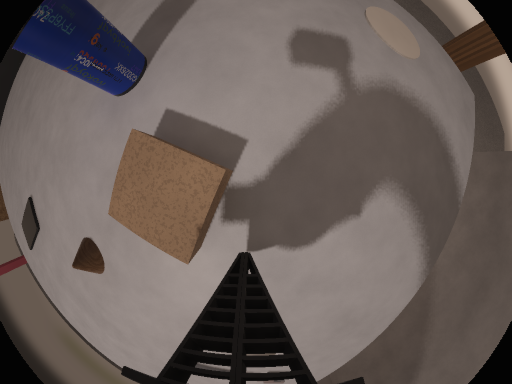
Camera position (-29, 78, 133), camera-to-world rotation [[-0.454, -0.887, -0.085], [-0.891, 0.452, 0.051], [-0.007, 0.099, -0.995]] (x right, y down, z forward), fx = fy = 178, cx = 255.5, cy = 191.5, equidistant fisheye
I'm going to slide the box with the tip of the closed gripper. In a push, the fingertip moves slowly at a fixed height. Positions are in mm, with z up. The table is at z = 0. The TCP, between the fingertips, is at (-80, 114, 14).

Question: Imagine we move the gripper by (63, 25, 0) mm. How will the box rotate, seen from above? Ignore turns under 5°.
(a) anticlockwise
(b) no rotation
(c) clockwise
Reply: b
